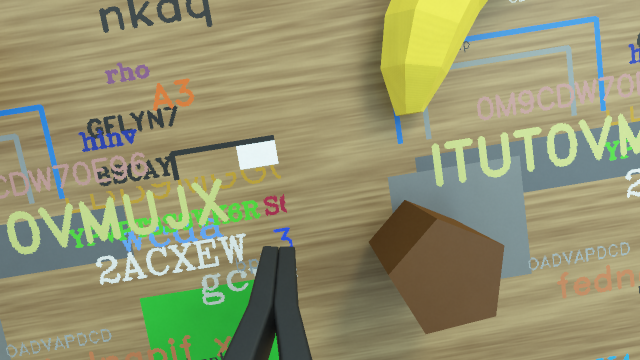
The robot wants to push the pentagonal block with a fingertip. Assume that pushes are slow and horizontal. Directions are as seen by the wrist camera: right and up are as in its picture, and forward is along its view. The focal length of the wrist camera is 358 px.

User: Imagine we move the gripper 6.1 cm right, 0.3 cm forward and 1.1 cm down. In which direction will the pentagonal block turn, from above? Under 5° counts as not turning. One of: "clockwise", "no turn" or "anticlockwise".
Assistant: anticlockwise

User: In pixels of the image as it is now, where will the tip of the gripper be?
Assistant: (444, 291)

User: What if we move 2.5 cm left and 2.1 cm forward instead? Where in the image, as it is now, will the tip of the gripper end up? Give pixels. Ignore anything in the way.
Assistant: (226, 252)
